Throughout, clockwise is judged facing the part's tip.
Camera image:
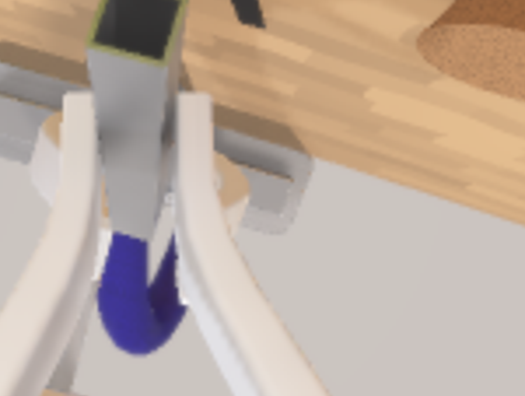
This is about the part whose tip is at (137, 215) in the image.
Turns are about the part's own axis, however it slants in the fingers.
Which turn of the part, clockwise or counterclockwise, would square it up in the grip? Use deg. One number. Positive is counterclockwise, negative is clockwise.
-17

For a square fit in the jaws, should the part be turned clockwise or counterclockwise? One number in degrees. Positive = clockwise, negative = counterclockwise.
17
